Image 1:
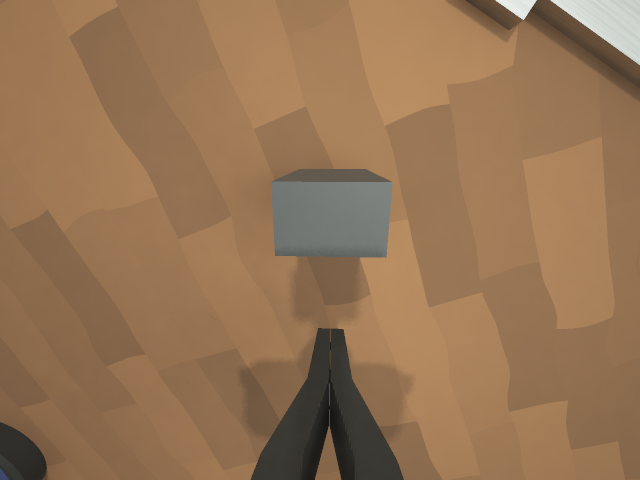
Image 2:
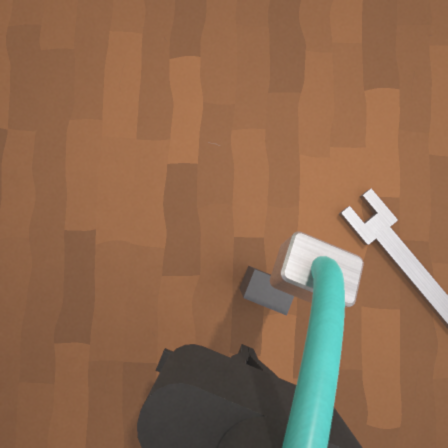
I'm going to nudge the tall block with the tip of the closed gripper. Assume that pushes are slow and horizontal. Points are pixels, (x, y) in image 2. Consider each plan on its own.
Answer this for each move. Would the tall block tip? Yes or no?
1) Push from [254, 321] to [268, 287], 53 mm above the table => Yes
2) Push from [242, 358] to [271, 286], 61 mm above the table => Yes
